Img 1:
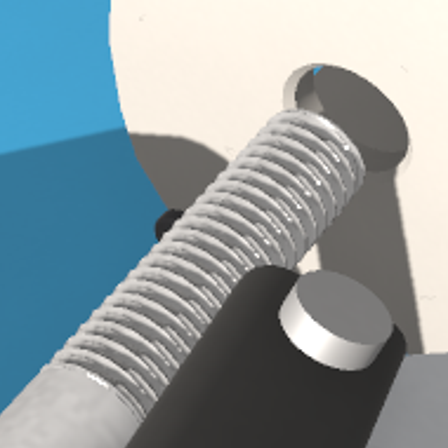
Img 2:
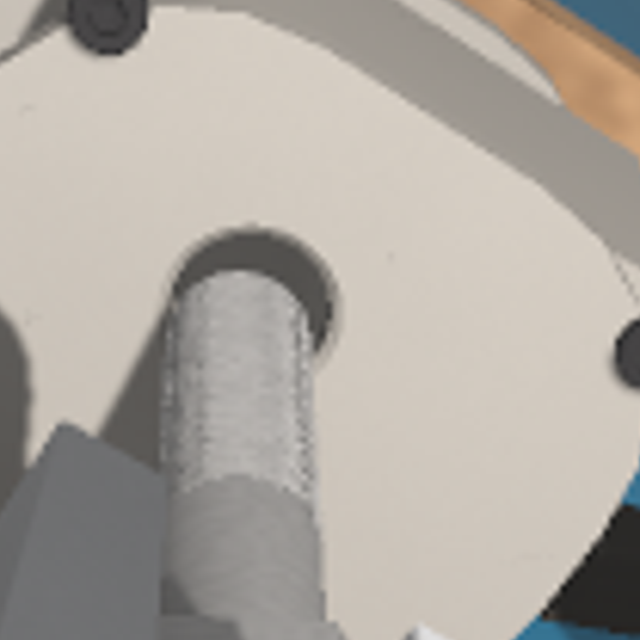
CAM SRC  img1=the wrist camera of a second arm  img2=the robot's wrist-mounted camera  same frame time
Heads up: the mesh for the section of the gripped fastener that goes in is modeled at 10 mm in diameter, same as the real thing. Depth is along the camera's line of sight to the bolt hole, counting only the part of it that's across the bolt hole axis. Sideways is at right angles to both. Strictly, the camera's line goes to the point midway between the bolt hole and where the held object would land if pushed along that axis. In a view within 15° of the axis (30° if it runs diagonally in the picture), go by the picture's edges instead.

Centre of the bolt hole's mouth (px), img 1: (346, 125)
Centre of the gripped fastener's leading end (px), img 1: (317, 151)
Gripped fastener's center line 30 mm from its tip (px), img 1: (114, 385)
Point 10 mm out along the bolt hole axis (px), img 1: (285, 193)
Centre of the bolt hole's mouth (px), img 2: (250, 315)
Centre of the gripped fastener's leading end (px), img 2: (238, 335)
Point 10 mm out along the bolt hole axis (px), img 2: (248, 369)
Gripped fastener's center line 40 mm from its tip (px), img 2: (238, 607)
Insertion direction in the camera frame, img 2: [0.01, -0.49, 0.87]
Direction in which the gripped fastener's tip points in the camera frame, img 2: [-0.01, -0.50, 0.86]
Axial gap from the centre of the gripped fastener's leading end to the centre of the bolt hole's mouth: 3.8 mm
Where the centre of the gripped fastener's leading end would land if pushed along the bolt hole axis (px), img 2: (239, 315)
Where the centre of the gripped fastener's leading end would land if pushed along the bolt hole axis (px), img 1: (340, 126)
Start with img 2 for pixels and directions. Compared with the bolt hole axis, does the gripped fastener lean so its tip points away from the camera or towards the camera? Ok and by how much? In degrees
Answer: Towards, 0.6 degrees
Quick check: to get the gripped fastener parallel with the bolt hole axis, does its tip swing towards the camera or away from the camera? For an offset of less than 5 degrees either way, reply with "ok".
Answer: ok
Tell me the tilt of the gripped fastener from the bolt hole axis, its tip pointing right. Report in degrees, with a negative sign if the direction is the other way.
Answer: -0.9
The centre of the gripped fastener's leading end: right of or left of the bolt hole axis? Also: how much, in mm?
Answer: Left, 0.8 mm
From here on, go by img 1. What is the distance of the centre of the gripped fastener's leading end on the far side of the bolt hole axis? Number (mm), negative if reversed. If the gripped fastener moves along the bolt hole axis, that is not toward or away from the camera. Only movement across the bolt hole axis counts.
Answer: 0.7
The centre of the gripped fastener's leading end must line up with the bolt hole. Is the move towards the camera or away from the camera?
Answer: Towards
